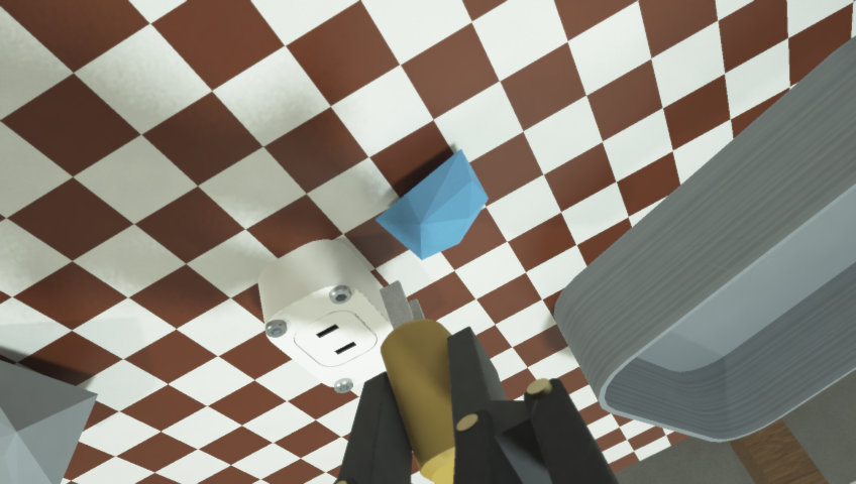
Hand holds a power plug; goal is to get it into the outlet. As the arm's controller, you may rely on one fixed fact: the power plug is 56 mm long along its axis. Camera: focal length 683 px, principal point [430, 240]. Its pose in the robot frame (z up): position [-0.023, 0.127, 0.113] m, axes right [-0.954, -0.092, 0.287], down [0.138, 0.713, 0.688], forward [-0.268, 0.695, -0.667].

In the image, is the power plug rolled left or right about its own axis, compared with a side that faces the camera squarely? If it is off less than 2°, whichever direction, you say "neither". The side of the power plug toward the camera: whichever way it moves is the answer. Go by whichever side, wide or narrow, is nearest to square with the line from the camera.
Left
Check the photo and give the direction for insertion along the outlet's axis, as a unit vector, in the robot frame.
[0.00, 0.00, -1.00]
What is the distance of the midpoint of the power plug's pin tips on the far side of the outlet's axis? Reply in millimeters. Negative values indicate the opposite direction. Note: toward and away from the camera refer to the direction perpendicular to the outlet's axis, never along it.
-30.8
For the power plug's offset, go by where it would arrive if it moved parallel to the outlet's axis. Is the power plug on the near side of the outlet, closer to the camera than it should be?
Yes
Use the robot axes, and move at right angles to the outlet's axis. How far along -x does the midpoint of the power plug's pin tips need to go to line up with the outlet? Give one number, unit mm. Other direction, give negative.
-15.9
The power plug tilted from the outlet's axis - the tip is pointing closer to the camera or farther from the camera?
Closer
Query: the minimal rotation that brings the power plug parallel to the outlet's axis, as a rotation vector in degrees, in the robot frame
[4, 2, 0]
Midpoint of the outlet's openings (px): [336, 339]
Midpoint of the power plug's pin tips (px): [398, 294]
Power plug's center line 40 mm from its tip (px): [443, 414]
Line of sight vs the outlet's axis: 54°
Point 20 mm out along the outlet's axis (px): [349, 389]
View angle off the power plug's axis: 56°
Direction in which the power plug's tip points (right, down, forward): [-0.32, -0.73, 0.60]
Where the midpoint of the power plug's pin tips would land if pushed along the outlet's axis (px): [387, 261]
